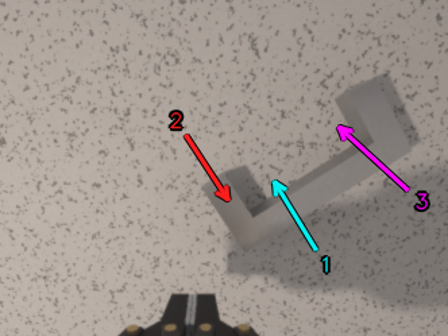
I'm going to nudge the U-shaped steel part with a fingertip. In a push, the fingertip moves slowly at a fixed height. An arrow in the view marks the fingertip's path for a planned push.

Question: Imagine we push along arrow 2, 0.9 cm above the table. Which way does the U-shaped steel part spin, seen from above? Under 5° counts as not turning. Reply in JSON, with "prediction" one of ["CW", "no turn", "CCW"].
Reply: {"prediction": "CCW"}
